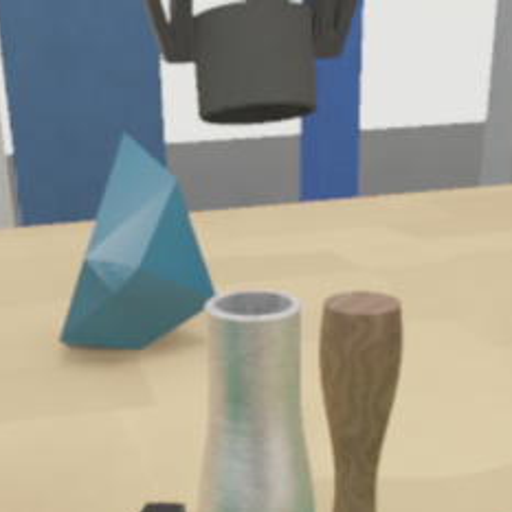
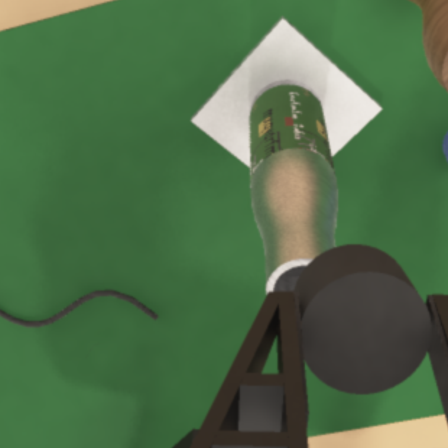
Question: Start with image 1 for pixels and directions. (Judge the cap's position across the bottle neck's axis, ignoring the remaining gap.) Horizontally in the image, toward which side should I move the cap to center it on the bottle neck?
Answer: The left.

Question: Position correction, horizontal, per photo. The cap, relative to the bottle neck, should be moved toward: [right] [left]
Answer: Left

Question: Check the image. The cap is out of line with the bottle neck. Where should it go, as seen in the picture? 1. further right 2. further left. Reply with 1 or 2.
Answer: 2

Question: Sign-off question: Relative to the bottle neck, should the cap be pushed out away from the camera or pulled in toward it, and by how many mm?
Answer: In toward the camera, 21 mm

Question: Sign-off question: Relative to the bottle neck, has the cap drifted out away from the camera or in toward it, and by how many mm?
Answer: Out away from the camera, 21 mm

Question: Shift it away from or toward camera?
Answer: Toward

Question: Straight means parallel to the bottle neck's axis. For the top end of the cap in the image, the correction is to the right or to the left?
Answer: right

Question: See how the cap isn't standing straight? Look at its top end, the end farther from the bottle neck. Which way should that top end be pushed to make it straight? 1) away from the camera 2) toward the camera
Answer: 2

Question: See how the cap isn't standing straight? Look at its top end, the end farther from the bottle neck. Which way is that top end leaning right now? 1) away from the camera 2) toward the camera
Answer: 1
